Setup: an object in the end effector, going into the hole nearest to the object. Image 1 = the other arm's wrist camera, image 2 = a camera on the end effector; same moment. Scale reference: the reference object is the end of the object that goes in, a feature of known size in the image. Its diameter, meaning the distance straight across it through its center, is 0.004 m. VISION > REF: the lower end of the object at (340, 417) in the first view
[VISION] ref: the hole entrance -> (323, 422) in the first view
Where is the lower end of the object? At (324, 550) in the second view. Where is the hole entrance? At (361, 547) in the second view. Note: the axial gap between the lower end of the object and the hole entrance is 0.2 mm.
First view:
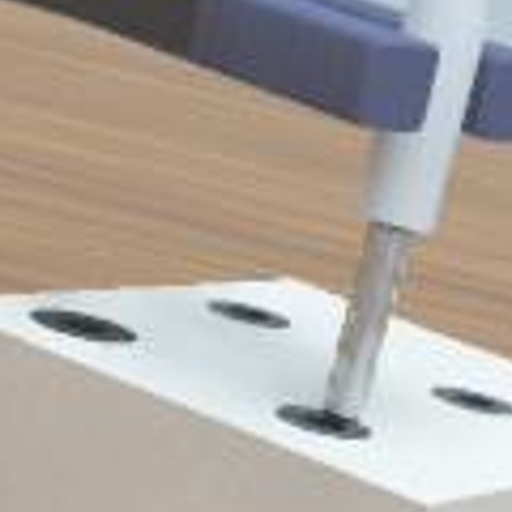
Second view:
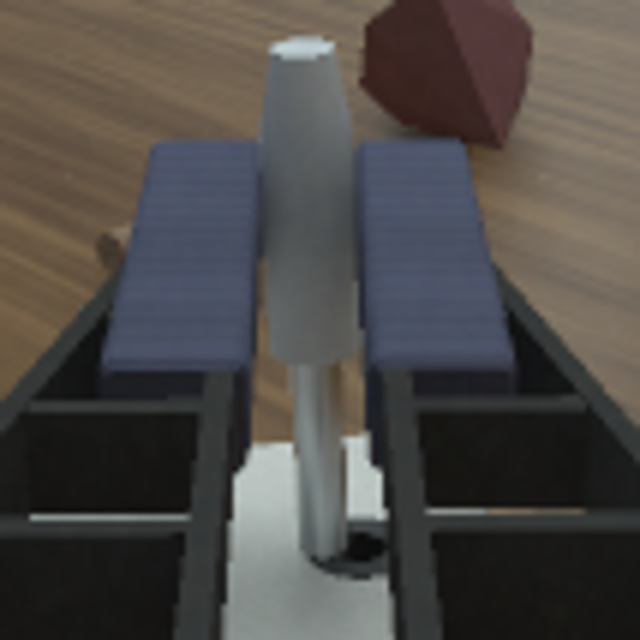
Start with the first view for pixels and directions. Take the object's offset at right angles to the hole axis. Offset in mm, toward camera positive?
-2.7 mm
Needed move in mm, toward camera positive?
2.7 mm
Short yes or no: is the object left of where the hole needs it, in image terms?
No
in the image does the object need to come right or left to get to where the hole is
left
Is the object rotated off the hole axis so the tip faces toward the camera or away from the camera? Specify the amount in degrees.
toward, 2°
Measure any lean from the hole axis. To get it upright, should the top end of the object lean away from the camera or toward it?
toward
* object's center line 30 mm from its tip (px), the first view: (430, 81)
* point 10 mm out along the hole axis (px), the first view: (349, 313)
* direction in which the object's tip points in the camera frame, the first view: [-0.26, 0.90, 0.36]
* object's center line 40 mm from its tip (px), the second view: (303, 72)
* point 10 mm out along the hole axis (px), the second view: (362, 435)
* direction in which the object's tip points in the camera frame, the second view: [0.03, 0.95, 0.30]
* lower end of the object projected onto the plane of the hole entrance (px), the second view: (324, 553)
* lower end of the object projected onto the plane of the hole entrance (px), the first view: (340, 419)
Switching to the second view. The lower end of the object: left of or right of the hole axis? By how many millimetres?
left, 2.9 mm
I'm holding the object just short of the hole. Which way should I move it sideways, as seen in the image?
Right.
